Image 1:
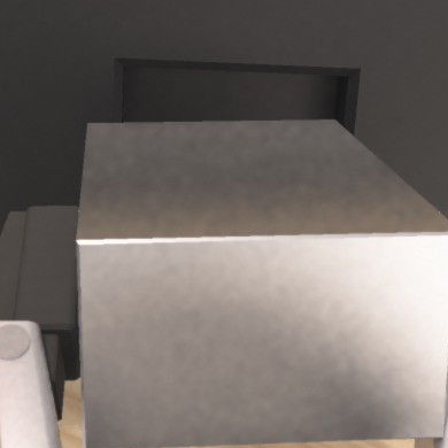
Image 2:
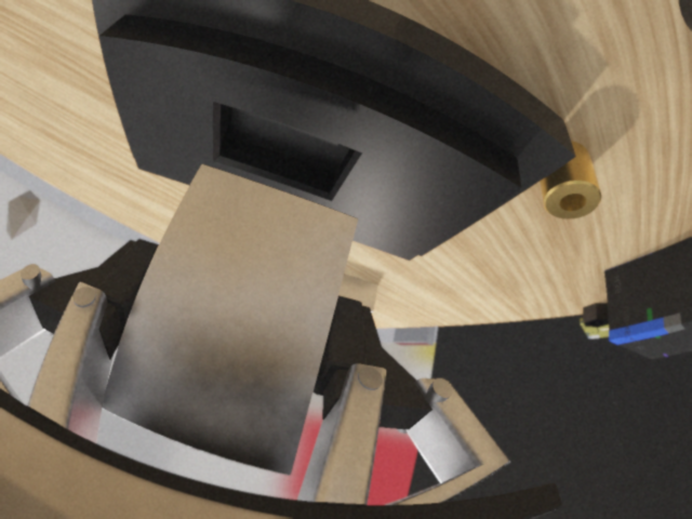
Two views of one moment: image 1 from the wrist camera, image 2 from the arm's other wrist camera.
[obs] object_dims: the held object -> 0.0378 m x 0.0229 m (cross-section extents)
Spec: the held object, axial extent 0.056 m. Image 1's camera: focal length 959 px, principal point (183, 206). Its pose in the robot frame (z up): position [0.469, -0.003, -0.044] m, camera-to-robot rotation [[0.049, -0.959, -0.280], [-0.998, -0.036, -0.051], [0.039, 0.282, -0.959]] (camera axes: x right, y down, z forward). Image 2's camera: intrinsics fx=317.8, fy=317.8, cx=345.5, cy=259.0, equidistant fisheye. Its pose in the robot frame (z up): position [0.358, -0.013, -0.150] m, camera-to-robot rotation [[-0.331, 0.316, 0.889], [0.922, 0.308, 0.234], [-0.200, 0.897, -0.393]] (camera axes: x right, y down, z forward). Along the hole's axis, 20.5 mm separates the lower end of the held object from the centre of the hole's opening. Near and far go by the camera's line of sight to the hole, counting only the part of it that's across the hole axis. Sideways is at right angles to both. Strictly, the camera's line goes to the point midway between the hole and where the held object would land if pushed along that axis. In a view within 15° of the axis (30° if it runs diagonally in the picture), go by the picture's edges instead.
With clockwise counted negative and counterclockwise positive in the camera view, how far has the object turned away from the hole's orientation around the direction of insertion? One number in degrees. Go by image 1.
+3°
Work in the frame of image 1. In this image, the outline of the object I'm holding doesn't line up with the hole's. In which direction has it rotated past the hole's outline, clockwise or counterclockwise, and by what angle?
Counterclockwise, 3°.
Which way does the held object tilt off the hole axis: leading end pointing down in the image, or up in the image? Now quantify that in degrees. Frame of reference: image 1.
0°
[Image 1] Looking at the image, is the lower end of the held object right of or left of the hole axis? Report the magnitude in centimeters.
left, 0.5 cm
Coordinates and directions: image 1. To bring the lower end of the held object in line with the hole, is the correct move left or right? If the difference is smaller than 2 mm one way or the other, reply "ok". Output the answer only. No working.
right
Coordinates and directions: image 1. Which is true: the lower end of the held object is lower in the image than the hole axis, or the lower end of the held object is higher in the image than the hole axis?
lower
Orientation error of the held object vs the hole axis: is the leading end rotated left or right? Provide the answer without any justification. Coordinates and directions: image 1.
left
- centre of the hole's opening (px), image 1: (233, 141)
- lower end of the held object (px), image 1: (211, 193)
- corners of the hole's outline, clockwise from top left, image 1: (123, 67), (350, 77), (337, 212), (119, 204)
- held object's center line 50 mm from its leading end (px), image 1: (260, 322)
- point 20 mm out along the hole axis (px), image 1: (244, 169)
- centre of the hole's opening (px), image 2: (278, 155)
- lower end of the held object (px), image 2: (274, 213)
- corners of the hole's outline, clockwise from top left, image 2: (218, 107), (354, 154), (328, 197), (217, 159)
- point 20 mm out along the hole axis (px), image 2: (255, 212)
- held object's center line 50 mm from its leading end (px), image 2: (206, 412)
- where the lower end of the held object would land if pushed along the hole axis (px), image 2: (296, 153)
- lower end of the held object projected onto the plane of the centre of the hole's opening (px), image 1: (203, 162)
